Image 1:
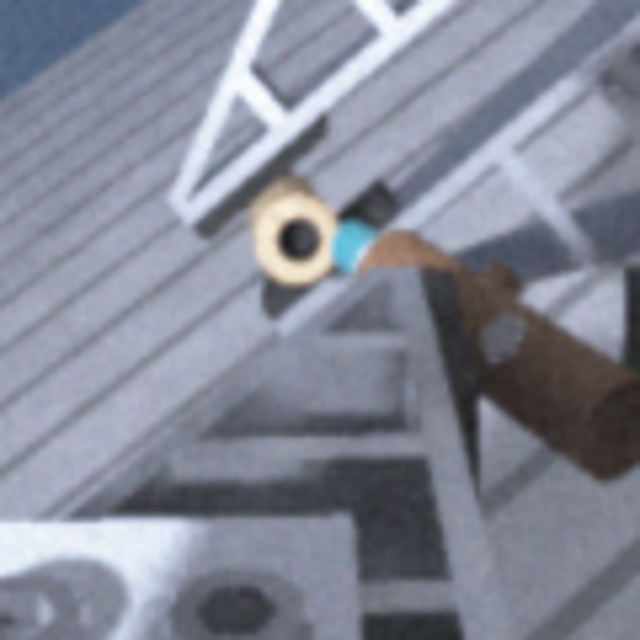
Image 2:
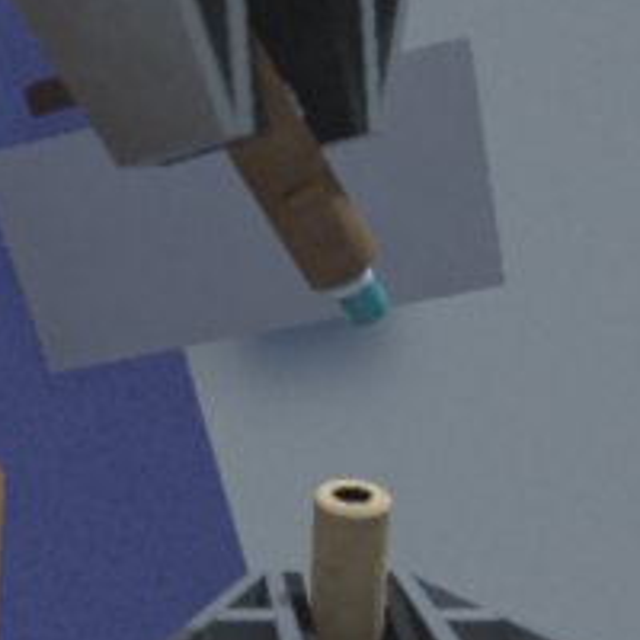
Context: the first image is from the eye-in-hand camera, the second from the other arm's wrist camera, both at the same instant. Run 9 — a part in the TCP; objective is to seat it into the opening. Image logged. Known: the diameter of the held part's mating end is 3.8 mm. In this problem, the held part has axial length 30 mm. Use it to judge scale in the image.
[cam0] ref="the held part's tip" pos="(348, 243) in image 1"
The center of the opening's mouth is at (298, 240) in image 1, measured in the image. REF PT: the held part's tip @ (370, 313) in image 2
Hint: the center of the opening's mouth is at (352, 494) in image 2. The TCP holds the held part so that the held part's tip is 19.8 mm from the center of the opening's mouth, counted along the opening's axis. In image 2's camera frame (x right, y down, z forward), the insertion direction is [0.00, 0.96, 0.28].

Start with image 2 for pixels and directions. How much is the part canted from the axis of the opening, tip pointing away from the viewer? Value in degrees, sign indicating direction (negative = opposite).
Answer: +19

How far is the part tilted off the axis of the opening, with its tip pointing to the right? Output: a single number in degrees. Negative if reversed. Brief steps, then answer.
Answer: Tip at (370, 313)
10 mm back along its center line: (318, 226)
If it were straight, that would be at (376, 203)
The difference has a component of 55.8 px to the left
At about 11.62 px/mm, that's 55.8 / 11.62 = 4.8 mm
Its tail end leans asin(4.8 / 10) = 29° that way, so its tip points to the right
Answer: +29

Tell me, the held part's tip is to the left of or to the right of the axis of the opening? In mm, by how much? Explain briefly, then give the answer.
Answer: Tip at (370, 313), opening at (352, 494)
Gap along the axis ≈ 19.8 mm
Pushed straight in, it lands at (359, 511)
Its miss has a component of 8.1 px to the right
Scale that way ≈ 10.35 px/mm
Offset = 8.1 / 10.35 = 0.8 mm
Answer: 0.8 mm right

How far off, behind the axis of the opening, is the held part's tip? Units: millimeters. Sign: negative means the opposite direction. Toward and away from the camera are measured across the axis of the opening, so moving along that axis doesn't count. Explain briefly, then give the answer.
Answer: Tip at (370, 313), opening at (352, 494)
Gap along the axis ≈ 19.8 mm
Pushed straight in, it lands at (359, 511)
Its miss has a component of 15.8 px toward the viewer
Scale that way ≈ 4.64 px/mm
Offset = 15.8 / 4.64 = 3.4 mm
Answer: -3.4
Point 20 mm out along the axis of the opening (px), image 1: (315, 276)
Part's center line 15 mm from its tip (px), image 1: (471, 327)
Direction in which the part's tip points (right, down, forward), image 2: [0.52, 0.75, 0.41]
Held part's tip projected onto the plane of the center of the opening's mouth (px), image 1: (327, 212)

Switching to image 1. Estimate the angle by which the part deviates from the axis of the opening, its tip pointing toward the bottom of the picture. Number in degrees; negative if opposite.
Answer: -16

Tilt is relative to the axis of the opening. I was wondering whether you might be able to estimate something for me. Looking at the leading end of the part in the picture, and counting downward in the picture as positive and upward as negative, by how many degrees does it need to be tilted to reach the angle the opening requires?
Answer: +16°
